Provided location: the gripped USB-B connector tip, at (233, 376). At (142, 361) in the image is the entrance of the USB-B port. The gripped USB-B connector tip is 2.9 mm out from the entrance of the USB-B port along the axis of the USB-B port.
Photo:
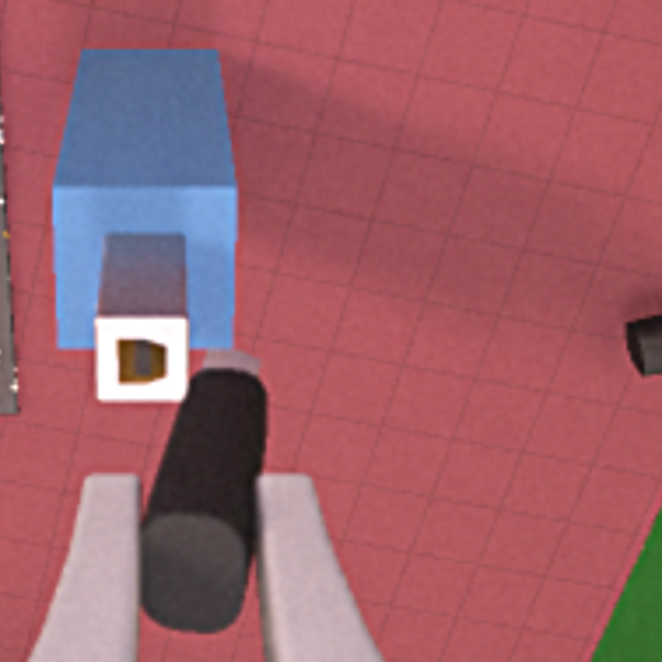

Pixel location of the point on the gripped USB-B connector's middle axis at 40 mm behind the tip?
(201, 524)
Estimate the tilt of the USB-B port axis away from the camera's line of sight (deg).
36 degrees
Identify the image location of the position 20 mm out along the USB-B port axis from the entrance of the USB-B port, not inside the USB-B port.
(138, 461)
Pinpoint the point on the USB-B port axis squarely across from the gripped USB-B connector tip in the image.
(141, 374)
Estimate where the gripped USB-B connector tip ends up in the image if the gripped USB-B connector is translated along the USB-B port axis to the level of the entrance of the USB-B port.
(232, 364)
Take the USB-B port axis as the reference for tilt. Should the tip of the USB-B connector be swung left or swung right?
It should be swung left.
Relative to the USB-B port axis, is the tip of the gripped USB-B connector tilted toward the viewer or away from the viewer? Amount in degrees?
away, 16 degrees
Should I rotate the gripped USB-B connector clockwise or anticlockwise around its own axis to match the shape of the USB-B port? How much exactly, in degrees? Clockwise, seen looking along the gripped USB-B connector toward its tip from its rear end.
0 degrees
